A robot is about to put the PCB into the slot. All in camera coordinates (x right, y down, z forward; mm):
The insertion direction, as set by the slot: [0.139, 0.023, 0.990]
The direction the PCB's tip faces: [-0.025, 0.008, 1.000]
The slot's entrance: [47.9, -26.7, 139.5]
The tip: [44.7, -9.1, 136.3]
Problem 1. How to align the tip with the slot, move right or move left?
Right

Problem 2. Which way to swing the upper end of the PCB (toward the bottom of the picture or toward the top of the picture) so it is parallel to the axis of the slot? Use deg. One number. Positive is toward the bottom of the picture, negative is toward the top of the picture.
-1

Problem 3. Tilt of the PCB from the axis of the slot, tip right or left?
Left

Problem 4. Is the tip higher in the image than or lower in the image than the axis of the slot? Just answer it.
Lower
